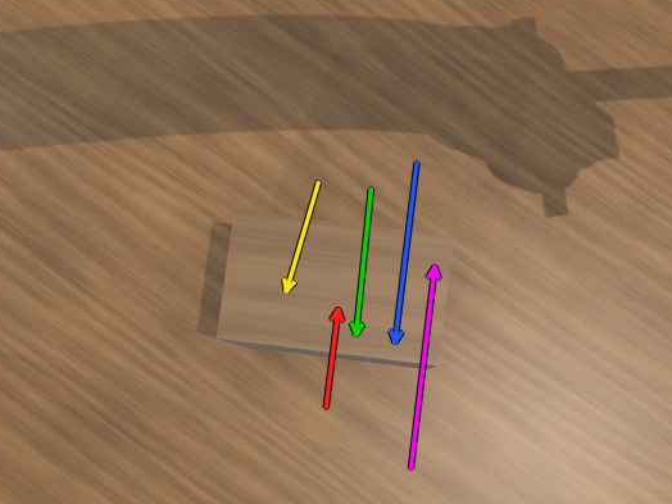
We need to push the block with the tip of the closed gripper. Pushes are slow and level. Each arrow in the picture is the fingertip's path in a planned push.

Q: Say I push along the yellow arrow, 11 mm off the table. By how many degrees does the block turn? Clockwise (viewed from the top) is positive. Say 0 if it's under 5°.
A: -46
